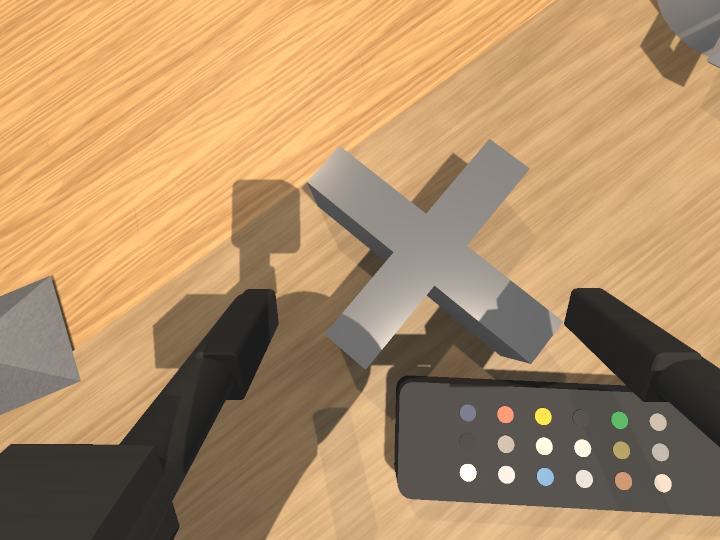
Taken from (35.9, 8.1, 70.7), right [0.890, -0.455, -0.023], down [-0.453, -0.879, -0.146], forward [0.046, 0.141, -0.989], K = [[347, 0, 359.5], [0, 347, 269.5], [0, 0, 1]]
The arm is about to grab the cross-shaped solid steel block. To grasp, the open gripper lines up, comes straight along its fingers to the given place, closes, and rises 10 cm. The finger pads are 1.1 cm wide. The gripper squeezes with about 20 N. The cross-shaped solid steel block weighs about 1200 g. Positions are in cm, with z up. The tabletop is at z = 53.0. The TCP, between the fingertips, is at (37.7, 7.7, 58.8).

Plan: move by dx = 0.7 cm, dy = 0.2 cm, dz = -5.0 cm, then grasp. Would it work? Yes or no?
No

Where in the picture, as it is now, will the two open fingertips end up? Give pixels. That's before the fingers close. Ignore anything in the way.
(314, 302) and (517, 301)
